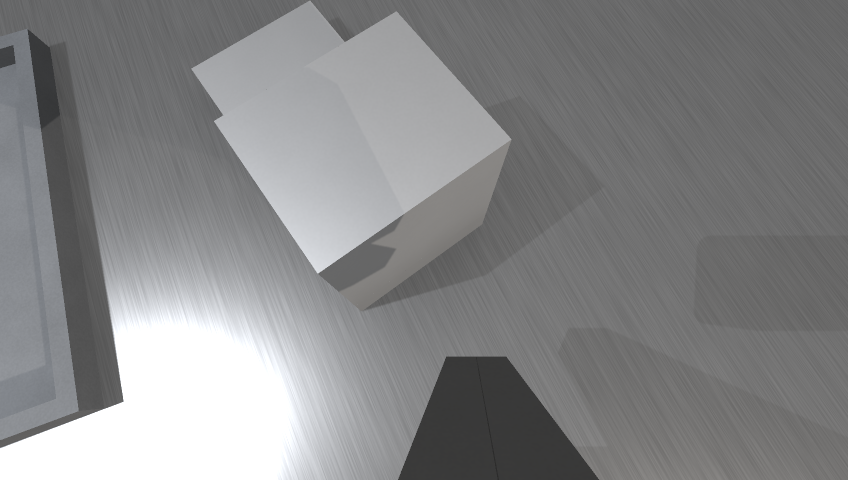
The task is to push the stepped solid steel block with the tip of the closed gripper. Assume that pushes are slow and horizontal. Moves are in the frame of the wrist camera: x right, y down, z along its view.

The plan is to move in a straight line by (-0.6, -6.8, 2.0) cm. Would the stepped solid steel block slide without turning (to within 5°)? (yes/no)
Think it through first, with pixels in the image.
The push goes from (474, 370) to (443, 99).
In the image, it goes mostly up.
The center of mass is at (355, 160). Projected to the push's height, it's at (335, 105).
The push's line passes right of the center of mass.
Pushing up, right of the center of mass, turns it counterclockwise.
Answer: no
